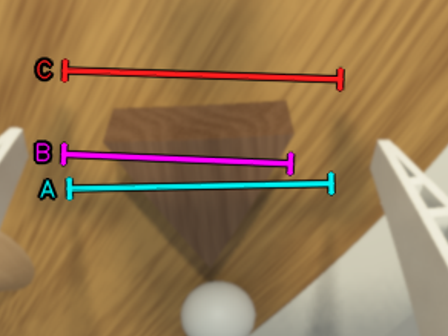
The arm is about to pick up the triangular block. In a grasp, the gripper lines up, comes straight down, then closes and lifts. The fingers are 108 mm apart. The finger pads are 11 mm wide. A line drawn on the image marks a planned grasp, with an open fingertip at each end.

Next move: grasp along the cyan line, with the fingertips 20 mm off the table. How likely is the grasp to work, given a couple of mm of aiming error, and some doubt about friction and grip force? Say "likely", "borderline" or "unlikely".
likely
